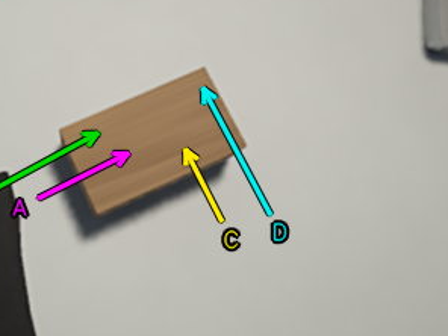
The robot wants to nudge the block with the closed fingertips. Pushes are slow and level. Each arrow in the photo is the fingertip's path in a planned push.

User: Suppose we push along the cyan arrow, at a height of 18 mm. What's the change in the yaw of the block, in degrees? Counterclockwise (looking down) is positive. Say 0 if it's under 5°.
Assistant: 38

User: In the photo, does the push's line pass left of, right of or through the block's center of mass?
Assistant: Right of it

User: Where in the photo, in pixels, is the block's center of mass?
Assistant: [148, 144]

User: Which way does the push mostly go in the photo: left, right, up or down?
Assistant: up

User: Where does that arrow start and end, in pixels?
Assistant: From [269, 213] to [203, 89]
